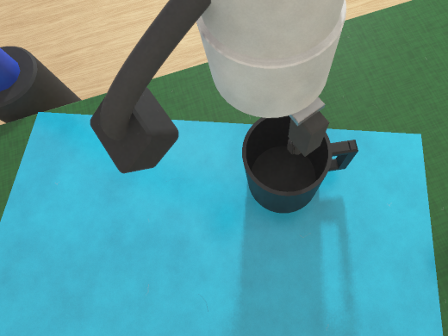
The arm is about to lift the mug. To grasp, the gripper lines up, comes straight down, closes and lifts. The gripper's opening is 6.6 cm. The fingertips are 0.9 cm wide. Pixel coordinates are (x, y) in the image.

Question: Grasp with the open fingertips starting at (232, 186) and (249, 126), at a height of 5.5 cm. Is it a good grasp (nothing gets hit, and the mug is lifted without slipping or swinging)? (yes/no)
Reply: no
